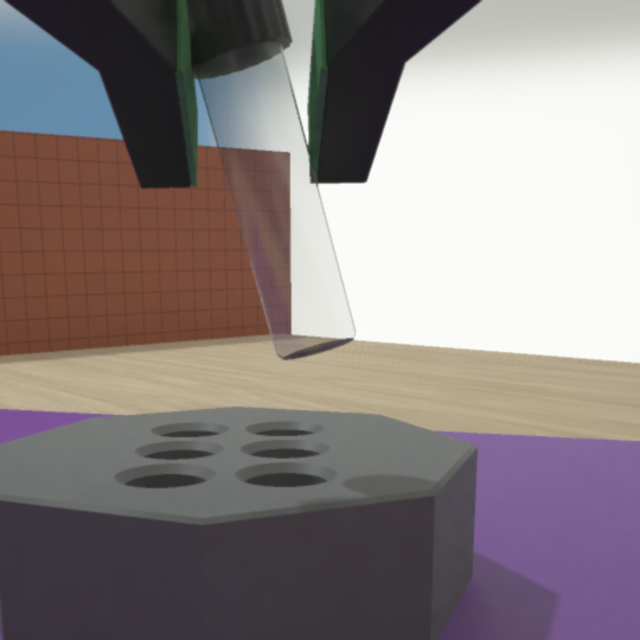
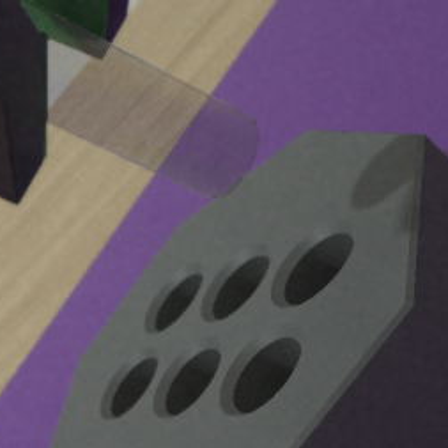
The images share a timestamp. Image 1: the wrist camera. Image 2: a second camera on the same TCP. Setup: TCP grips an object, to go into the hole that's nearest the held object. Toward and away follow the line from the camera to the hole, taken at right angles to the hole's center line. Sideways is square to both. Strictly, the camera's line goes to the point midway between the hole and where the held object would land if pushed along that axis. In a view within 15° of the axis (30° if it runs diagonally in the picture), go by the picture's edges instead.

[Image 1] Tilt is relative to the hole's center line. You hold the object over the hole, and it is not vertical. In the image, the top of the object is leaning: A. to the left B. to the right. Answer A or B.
A
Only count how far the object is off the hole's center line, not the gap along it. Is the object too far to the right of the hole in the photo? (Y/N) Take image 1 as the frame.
Y
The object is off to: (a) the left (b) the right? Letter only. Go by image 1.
b
